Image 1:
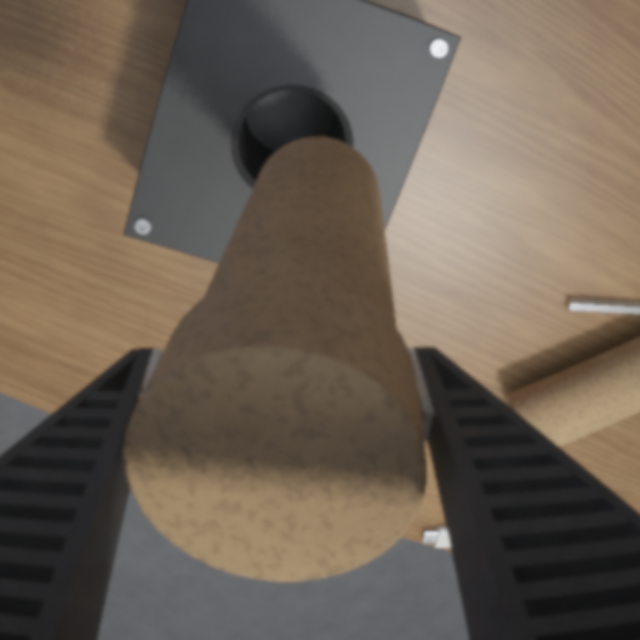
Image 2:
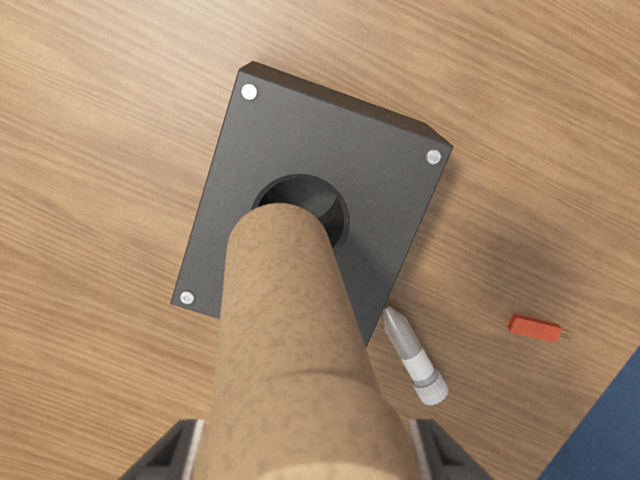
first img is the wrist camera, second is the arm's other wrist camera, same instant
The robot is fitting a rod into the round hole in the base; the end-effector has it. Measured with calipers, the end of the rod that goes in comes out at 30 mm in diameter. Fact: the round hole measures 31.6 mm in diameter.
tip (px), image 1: (317, 198)
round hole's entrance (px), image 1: (292, 145)
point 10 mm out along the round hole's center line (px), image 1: (292, 154)
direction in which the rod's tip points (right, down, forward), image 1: [0.13, -0.41, 0.90]
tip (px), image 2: (278, 252)
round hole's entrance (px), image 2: (299, 222)
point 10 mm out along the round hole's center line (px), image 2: (299, 232)
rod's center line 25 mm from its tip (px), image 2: (283, 291)
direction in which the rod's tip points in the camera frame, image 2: [-0.11, -0.37, 0.92]
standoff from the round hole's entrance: 37.2 mm
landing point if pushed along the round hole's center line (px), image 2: (284, 213)
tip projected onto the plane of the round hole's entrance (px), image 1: (311, 156)
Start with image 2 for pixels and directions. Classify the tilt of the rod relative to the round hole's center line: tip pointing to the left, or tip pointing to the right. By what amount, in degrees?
6° left
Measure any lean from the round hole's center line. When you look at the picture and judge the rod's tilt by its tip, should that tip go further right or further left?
The tip should go further right.
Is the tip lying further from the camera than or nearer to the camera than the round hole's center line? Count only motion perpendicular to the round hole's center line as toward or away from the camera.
nearer
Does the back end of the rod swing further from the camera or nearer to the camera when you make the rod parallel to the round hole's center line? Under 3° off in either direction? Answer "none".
none
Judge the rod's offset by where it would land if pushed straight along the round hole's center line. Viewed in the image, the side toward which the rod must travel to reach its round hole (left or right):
Right
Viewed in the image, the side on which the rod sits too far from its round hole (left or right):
Left
